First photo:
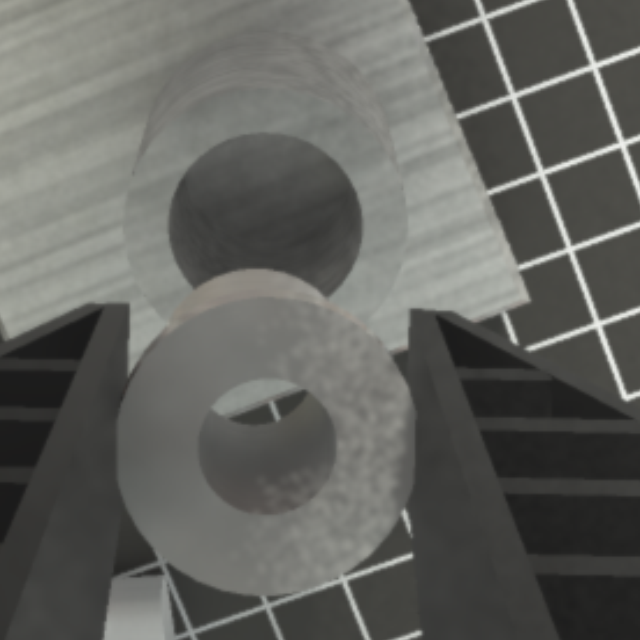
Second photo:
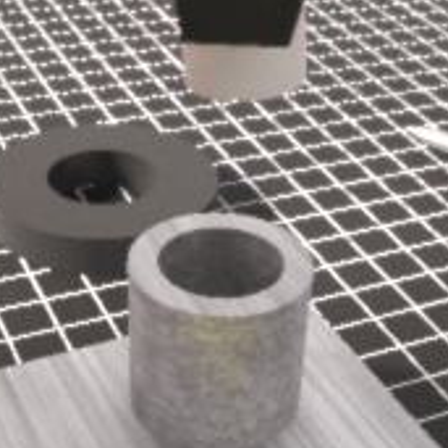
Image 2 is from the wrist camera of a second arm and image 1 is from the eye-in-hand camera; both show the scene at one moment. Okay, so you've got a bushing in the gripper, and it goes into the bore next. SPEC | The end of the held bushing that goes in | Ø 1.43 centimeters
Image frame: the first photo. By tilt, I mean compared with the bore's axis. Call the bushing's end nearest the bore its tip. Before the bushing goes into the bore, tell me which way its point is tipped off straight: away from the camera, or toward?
Away
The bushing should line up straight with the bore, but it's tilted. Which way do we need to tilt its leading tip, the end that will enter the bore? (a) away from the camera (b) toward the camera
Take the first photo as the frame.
b
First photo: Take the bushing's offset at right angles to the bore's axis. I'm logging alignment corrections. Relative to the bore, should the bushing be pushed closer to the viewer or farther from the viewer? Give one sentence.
It should be pushed closer to the viewer.
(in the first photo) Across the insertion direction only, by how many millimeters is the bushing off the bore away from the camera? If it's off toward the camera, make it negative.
+2 mm
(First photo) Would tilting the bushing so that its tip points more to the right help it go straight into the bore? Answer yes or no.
yes
